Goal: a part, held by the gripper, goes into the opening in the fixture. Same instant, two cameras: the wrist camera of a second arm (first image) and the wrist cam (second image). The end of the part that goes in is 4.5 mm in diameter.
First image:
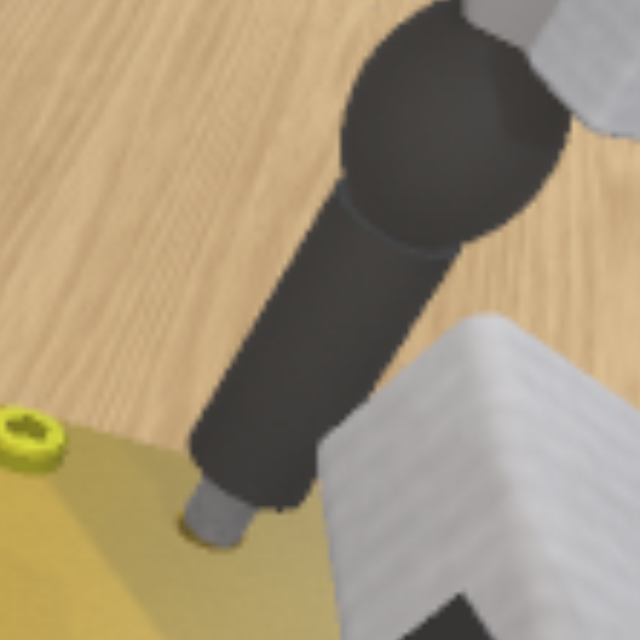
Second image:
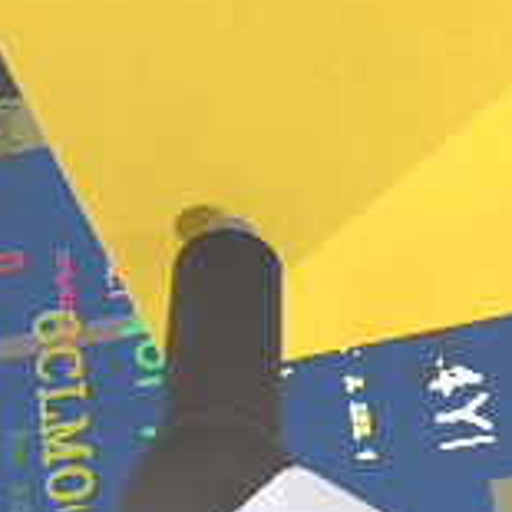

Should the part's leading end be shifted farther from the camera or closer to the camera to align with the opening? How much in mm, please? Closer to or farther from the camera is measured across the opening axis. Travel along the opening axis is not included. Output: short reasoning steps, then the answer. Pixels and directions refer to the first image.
The first image: tip at [210, 526], opening at [210, 529]
The second image: tip at [229, 236], opening at [203, 226]
Let g be the gap along the axis, d the offset away from the first image's camera, and s the offset to the right in the first image
s ≈ 0.0 mm
In the first image it looks 0.2 mm out along the axis: 0.84 g + 0.54 d = 0.2
In the second image it looks 2.2 mm across the axis (right is positive): -0.98 d - 0.2 s = 2.2
Solving: g = 1.7 mm, d = -2.2 mm
=> Farther, 2.2 mm
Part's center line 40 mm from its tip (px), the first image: [512, 27]
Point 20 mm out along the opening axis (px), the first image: [288, 282]
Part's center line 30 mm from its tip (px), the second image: [215, 488]
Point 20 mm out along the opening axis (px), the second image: [209, 414]
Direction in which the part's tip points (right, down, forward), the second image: [0.04, -0.69, 0.72]
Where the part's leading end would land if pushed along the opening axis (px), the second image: [228, 222]
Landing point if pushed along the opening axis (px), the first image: [204, 545]
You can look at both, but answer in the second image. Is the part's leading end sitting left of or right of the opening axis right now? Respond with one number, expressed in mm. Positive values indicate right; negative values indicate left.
+2.2
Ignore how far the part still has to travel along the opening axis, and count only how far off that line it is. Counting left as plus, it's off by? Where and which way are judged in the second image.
-2.2 mm
